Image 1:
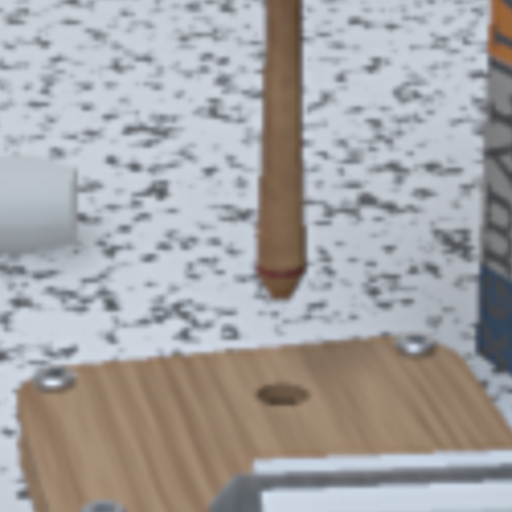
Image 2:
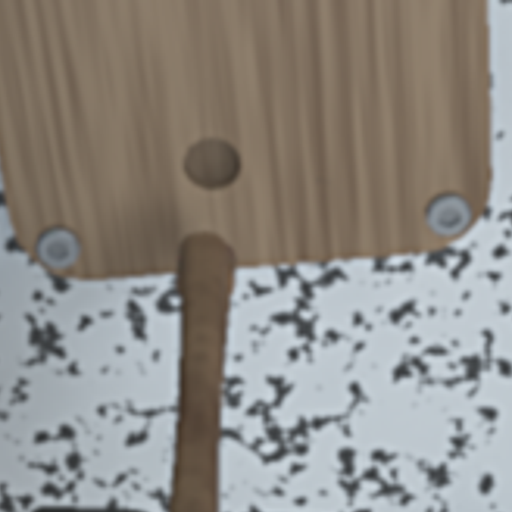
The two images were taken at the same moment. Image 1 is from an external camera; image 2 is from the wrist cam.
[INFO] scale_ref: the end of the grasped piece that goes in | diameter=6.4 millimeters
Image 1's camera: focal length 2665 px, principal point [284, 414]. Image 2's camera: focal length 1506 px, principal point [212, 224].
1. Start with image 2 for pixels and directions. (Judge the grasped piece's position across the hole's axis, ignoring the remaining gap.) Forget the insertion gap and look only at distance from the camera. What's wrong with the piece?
Too far from the camera.
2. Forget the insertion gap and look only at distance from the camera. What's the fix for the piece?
Move it toward the camera.
